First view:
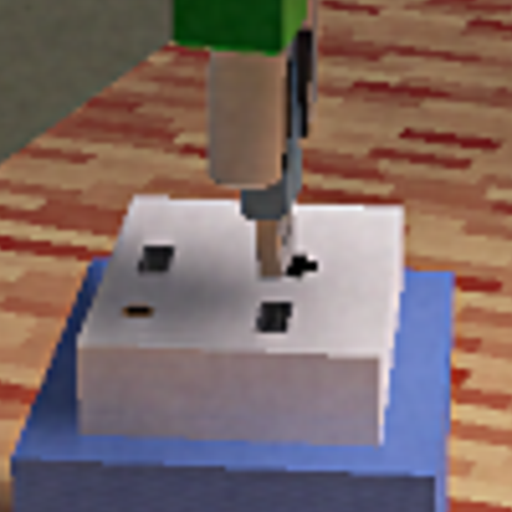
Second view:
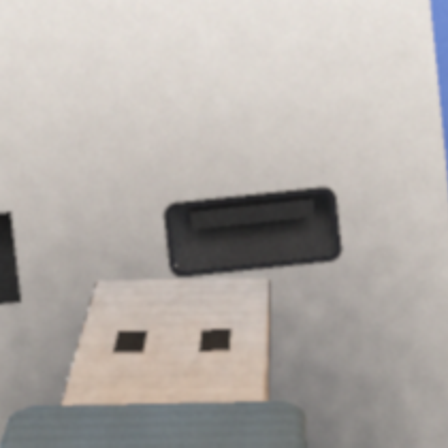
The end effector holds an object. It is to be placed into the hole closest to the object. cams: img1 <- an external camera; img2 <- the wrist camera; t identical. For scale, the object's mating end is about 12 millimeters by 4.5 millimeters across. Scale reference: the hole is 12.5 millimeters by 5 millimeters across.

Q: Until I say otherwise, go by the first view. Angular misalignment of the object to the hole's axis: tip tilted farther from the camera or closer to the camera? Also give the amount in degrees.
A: 0°
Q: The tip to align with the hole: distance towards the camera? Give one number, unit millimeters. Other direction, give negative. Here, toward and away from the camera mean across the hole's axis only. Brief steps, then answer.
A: The first view: tip at (277, 265), hole at (274, 316)
The second view: tip at (183, 307), hole at (252, 232)
Let g be the gap along the axis, d the offset away from the first view's camera, and s the offset to the right in the first view
s ≈ 0.5 mm
In the first view it looks 9.2 mm out along the axis: 0.92 g + 0.4 d = 9.2
In the second view it looks -4.3 mm across the axis (right is positive): -0.96 d - 0.28 s = -4.3
Solving: g = 8.1 mm, d = 4.3 mm
Answer: 4.3
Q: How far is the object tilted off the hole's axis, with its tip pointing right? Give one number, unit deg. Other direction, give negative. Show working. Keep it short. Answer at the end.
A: Tip at (277, 265)
10 mm back along its center line: (273, 213)
If it were straight, that would be at (277, 213)
The difference has a component of 3.3 px left
At about 5.65 px/mm, that's 3.3 / 5.65 = 0.6 mm
Its rear end leans asin(0.6 / 10) = 3° that way, so its tip points right
Answer: 3
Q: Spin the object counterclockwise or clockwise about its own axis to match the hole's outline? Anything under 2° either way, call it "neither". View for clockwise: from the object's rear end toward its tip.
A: counterclockwise
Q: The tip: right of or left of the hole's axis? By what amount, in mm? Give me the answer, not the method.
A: 0.5 mm right
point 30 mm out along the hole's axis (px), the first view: (274, 158)
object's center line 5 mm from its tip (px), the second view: (174, 365)
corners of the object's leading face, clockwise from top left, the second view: (95, 278), (270, 275), (271, 336), (96, 339)
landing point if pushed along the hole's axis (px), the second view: (197, 236)
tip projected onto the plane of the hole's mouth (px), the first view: (277, 307)
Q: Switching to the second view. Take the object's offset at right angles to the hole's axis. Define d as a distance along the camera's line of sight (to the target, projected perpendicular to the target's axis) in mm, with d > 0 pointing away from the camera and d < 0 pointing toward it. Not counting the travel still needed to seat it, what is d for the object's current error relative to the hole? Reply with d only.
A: 0.9
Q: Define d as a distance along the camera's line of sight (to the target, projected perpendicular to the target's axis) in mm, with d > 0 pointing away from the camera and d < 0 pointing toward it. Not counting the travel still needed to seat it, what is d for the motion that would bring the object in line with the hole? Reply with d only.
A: -0.9
